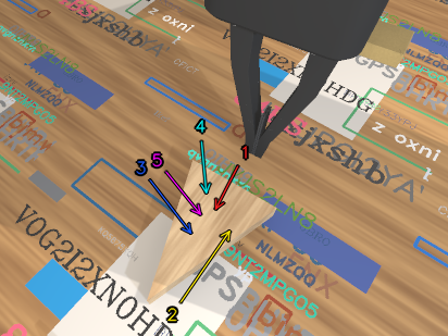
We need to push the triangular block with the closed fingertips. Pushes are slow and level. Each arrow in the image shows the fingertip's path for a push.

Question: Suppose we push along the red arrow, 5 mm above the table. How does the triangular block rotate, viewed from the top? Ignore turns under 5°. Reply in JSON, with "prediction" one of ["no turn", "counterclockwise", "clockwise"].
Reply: {"prediction": "no turn"}
